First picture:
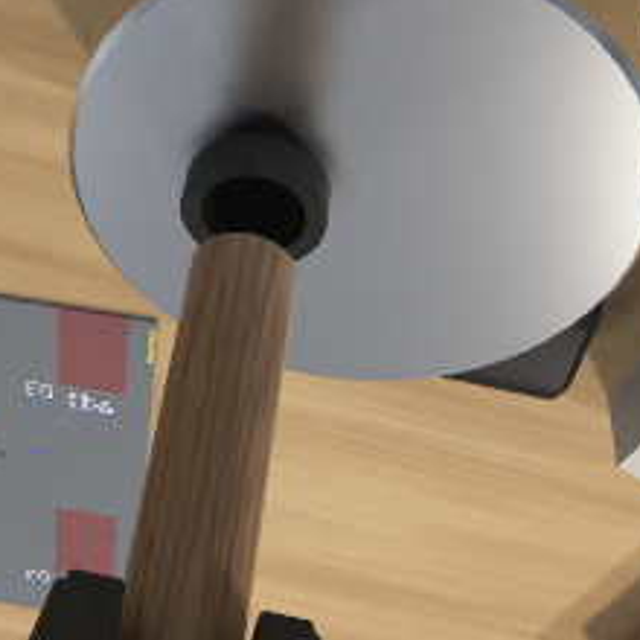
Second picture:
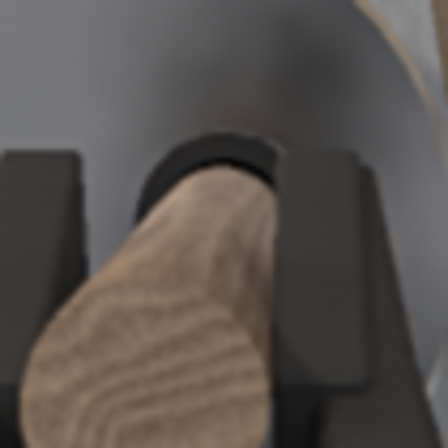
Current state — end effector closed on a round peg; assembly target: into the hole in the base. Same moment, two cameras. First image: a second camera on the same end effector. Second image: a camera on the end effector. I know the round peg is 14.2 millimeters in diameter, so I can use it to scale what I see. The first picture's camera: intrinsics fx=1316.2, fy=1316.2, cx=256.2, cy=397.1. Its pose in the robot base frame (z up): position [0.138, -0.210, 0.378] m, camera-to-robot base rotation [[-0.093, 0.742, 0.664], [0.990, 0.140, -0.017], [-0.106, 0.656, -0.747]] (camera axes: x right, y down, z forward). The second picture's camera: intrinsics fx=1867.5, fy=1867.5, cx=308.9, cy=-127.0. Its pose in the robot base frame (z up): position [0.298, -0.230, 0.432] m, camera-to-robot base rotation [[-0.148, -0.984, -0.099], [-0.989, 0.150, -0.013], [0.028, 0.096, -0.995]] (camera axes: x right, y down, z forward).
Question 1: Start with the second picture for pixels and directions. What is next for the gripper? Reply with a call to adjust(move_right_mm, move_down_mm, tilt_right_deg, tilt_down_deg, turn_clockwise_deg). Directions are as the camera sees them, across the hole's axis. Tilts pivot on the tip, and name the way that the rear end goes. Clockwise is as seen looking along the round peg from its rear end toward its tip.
adjust(0.0, -0.2, 0, 0, 0)
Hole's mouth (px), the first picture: [253, 215]
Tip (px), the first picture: [243, 270]
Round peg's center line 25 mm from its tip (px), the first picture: [217, 420]
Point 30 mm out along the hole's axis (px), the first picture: [223, 385]
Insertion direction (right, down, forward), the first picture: [0.12, -0.78, 0.61]
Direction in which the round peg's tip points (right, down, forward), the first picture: [0.12, -0.78, 0.61]
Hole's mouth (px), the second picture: [225, 224]
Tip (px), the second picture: [220, 235]
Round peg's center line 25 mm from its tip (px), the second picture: [208, 263]
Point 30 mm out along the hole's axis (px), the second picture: [211, 254]
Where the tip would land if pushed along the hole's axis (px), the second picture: [225, 226]
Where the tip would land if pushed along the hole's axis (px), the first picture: [253, 214]
